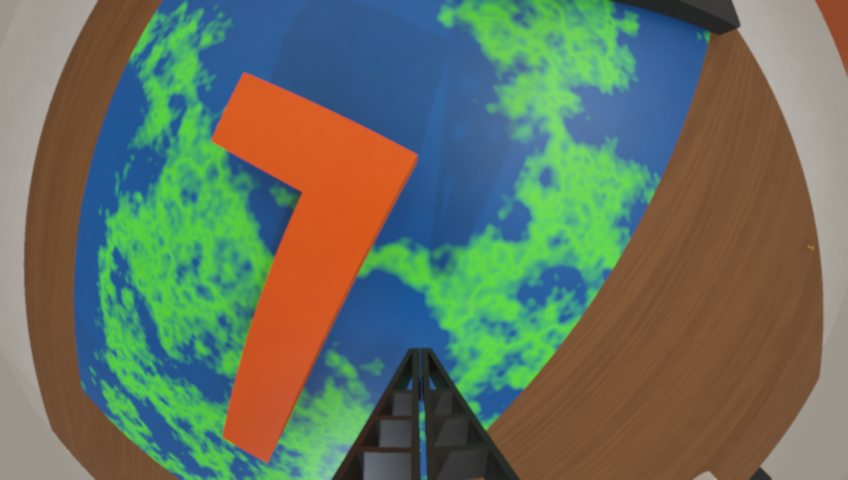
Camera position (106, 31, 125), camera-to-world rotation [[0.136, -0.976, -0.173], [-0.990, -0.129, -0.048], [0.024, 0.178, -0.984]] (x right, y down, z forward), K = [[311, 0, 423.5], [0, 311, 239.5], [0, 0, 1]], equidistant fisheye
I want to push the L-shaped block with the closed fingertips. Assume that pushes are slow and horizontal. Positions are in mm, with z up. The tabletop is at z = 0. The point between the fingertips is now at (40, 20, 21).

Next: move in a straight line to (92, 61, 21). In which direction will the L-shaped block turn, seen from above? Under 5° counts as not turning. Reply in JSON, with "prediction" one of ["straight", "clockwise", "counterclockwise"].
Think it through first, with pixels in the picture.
The push goes from (420, 359) to (325, 214).
In the picture, it goes mostly up.
The center of mass is at (292, 287). Projected to the push's height, it's at (288, 290).
The push's line passes right of the center of mass.
Pushing up, right of the center of mass, turns it counterclockwise.
Answer: {"prediction": "counterclockwise"}
